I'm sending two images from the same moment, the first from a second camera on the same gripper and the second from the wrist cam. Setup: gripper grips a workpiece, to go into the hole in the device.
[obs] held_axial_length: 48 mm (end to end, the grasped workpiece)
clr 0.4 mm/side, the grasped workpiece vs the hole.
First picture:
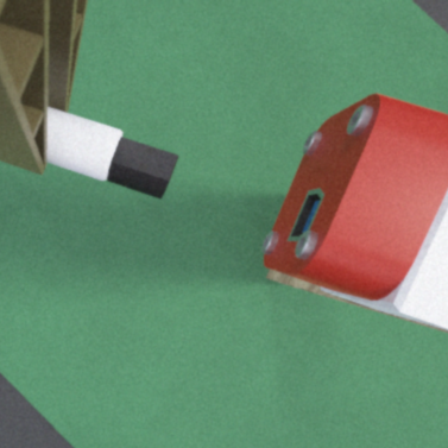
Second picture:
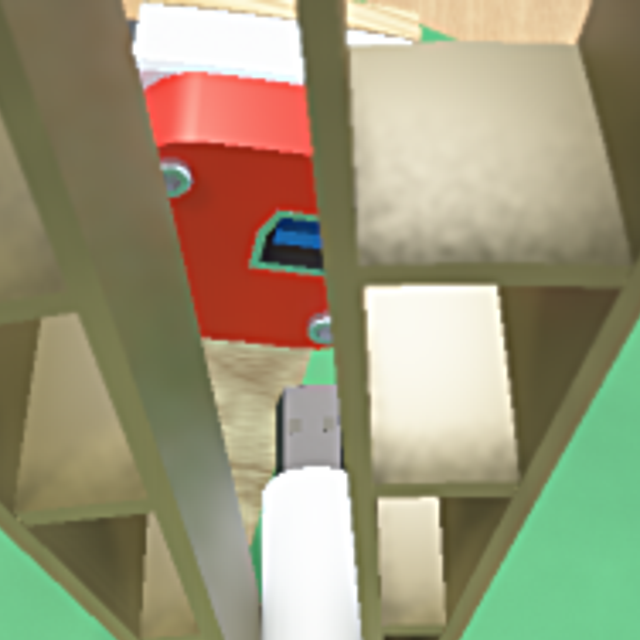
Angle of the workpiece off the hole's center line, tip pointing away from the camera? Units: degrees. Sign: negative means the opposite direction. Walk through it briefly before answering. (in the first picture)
If it were straight, the workpiece would be seen about 87° from end-on
It's seen about 88° from end-on
Its back end leans 88 - 87 = 1° further from the camera, so its tip points nearer to the camera
Final answer: -1
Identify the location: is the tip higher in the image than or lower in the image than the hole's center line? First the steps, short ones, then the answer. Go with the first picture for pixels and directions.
Tip at (171,175), hole at (306,215)
Gap along the axis ≈ 27.2 mm
Pushed straight in, it lands at (306,220)
Its miss has a component of 5.1 px toward the bottom of the picture
Scale that way ≈ 5.4 px/mm
Offset = 5.1 / 5.4 = 0.9 mm
Final answer: lower
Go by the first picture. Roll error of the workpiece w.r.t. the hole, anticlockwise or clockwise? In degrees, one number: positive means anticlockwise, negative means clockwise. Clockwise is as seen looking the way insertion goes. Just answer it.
16
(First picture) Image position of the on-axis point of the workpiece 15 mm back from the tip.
(100,152)
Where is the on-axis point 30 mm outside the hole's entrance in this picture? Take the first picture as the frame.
(159,166)
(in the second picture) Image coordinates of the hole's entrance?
(301,243)
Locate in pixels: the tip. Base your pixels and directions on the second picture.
(314,404)
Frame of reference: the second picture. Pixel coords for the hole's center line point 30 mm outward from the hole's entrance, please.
(301,430)
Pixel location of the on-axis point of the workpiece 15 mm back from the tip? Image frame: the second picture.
(314,518)
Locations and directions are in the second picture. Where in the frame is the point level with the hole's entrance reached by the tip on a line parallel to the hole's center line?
(313,237)
